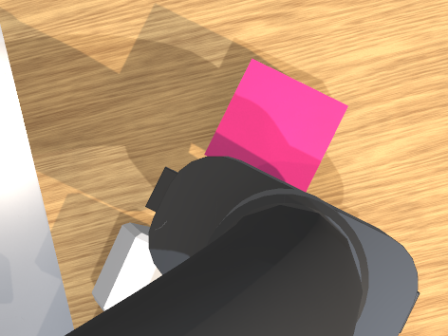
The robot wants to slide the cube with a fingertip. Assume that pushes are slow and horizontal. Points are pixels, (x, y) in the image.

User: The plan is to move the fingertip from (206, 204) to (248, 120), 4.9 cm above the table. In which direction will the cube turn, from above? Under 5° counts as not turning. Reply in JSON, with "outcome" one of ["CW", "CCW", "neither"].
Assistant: {"outcome": "CW"}
